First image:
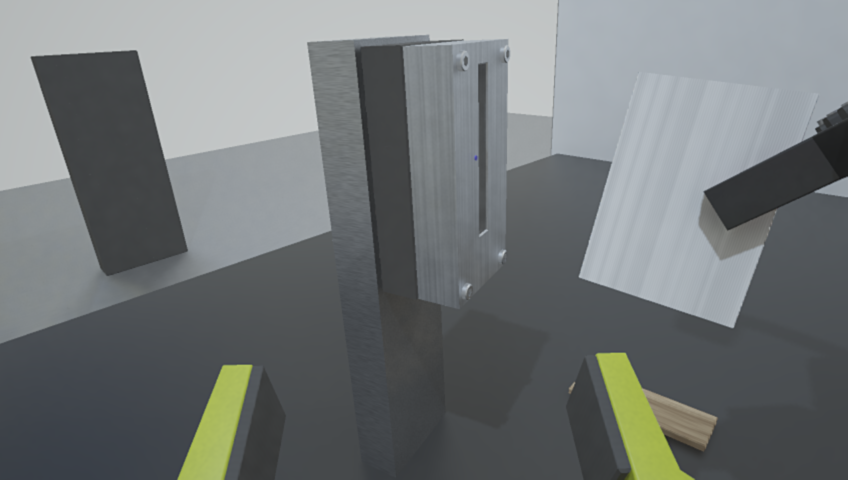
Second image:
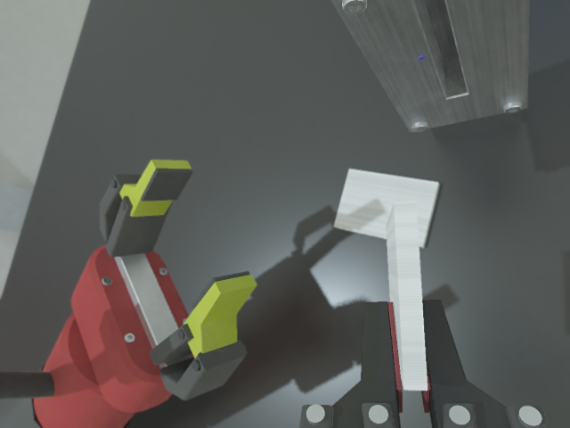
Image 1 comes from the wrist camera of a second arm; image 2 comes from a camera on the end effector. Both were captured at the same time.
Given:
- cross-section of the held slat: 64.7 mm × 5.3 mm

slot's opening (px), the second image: [443, 51]
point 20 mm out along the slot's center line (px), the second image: [450, 107]
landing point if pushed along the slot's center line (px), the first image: [461, 165]
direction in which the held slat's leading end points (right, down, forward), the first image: [-0.83, -0.29, 0.48]
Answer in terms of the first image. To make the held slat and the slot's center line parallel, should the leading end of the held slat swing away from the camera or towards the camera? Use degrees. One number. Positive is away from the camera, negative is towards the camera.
-1
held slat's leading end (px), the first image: [609, 179]
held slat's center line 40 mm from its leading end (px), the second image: [404, 345]
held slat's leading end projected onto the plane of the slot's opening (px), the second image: [385, 67]
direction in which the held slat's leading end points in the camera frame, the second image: [-0.03, -0.99, 0.12]
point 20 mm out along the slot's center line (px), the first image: [532, 157]
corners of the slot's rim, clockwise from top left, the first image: [478, 65], [487, 63], [487, 229], [479, 235]
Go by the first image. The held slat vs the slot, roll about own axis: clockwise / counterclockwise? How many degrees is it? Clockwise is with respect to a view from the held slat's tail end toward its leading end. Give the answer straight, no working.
clockwise, 16°
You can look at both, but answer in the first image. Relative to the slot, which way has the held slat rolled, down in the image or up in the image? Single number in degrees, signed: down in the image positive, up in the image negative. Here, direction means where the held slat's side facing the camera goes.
-16
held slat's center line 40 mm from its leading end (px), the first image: [755, 212]
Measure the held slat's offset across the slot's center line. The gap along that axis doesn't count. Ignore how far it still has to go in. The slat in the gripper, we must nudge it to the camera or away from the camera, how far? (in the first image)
Away from the camera, 18 mm.
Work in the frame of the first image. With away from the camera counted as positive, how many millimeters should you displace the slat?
18 mm
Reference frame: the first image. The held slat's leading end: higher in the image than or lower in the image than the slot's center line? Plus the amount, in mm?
lower, 5 mm
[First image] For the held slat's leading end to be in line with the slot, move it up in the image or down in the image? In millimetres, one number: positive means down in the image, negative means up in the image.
-5
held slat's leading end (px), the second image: [397, 214]
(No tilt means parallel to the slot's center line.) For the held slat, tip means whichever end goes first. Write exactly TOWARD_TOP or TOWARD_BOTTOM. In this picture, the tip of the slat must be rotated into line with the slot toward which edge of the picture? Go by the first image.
TOWARD_BOTTOM
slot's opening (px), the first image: [483, 153]
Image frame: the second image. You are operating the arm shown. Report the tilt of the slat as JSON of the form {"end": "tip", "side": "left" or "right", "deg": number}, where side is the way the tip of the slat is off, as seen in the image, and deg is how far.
{"end": "tip", "side": "right", "deg": 2}
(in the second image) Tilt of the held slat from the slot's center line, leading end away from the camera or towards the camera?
towards
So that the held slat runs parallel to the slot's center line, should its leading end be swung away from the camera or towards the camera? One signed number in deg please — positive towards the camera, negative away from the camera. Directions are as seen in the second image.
-7
